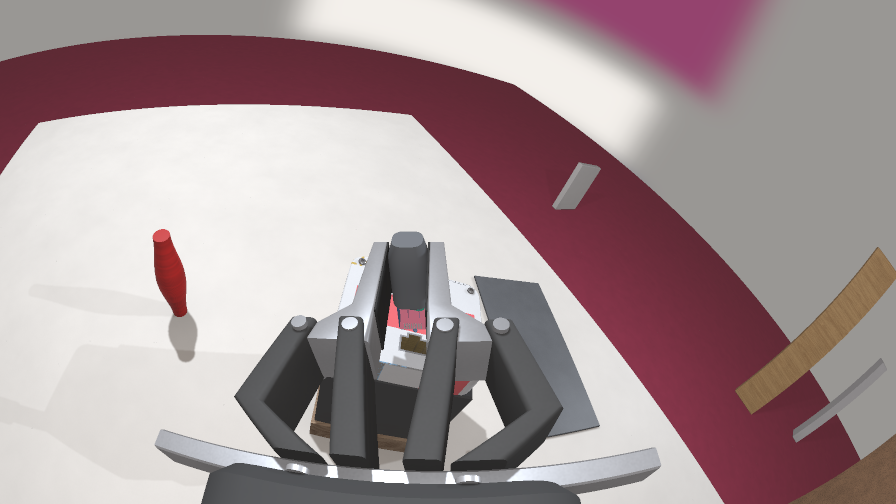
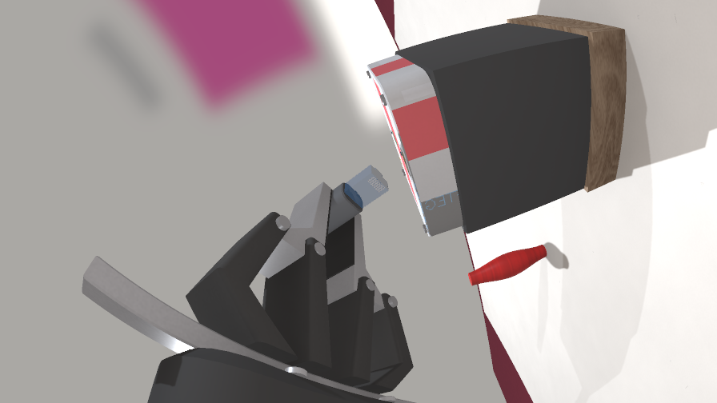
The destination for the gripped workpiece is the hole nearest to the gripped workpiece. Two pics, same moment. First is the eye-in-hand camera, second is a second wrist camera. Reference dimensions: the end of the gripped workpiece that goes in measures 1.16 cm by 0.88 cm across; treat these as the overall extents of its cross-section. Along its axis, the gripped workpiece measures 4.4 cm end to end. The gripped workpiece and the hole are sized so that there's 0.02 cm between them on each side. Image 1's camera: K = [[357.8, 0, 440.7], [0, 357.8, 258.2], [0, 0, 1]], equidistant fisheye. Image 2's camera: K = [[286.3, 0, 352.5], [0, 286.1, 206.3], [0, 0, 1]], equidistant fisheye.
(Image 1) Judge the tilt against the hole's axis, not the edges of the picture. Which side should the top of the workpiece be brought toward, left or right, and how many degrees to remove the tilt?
Right, 20.1°

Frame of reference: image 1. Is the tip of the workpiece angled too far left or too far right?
Too far right

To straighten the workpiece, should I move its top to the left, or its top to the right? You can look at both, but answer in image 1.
Top to the right

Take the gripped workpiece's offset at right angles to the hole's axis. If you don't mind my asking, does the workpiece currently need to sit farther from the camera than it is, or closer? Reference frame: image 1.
closer

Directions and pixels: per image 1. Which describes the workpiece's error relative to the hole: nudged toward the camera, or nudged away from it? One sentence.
It's nudged away from the camera.

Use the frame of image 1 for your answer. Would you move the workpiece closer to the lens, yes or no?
Yes

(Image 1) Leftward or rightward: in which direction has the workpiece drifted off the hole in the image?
Leftward

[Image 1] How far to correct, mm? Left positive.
-4.5 mm

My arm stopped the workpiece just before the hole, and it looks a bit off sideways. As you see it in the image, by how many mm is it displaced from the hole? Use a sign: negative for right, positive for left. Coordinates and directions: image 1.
+4.5 mm
